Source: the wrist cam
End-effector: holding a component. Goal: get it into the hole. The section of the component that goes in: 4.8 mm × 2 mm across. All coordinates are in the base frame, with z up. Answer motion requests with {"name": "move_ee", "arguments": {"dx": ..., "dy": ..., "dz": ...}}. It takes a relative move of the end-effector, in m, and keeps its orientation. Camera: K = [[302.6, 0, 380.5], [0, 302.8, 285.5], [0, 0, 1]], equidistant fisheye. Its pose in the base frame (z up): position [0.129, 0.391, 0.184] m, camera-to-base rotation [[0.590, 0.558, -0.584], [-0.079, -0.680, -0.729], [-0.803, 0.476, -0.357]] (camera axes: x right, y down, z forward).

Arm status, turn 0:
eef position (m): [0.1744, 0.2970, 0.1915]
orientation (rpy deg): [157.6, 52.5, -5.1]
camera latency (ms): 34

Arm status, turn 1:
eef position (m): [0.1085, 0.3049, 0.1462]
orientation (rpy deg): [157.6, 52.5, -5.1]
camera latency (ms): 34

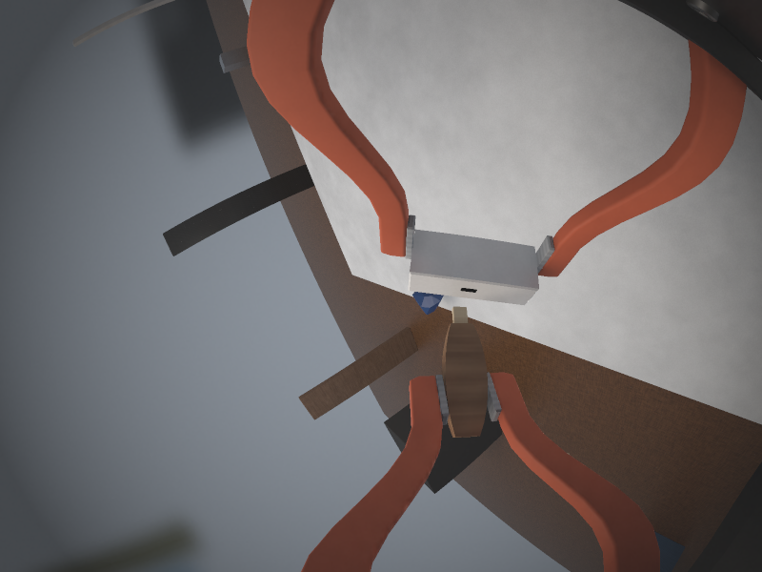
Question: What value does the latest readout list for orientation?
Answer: [157.6, 52.5, -5.1]
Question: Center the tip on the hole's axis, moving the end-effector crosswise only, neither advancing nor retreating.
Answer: {"name": "move_ee", "arguments": {"dx": 0.0031, "dy": 0.0093, "dz": 0.0006}}
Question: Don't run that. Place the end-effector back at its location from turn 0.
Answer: {"name": "move_ee", "arguments": {"dx": 0.0659, "dy": -0.0079, "dz": 0.0453}}
